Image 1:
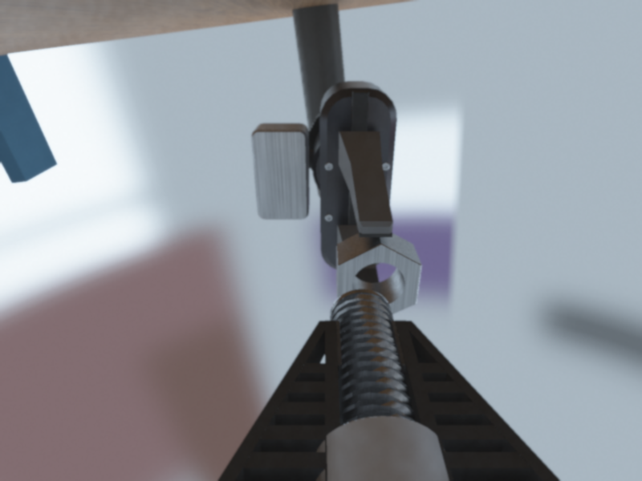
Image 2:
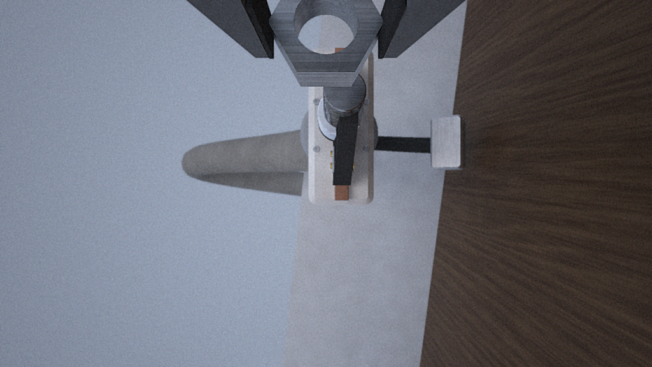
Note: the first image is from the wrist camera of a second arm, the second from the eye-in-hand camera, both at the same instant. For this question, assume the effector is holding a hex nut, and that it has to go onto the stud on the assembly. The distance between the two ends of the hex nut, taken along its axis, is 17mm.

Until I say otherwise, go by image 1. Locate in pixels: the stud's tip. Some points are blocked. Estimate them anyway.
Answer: (360,312)
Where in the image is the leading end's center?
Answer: (378,285)
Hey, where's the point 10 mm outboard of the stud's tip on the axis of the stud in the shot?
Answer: (358,294)
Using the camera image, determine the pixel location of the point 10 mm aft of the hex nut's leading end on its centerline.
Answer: (375,271)
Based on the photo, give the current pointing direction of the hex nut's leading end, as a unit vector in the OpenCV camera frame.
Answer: [0.00, 0.46, -0.89]
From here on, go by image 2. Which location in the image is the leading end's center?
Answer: (325,43)
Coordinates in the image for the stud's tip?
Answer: (345,89)
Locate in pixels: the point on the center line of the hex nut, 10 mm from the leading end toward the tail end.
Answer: (325,31)
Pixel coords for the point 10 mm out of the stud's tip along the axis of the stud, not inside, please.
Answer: (346,83)
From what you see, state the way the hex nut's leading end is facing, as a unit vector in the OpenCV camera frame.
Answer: [0.00, 0.00, 1.00]
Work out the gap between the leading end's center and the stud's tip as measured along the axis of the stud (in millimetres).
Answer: 28
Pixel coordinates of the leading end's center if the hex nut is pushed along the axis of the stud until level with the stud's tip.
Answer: (325,68)
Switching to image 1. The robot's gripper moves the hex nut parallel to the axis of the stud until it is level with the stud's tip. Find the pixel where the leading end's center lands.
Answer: (388,333)
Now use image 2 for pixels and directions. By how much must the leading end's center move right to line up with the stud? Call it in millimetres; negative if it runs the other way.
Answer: +9
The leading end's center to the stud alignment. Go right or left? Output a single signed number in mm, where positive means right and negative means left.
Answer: +9
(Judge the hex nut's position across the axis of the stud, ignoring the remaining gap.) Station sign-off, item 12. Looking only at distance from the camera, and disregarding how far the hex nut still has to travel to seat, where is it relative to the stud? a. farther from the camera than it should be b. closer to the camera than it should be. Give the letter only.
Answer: a
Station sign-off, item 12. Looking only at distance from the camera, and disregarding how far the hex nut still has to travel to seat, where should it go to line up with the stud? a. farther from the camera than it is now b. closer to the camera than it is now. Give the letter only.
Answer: b
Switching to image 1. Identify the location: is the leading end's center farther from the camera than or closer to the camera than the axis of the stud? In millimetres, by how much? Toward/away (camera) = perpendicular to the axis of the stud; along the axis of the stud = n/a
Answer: 10 mm farther
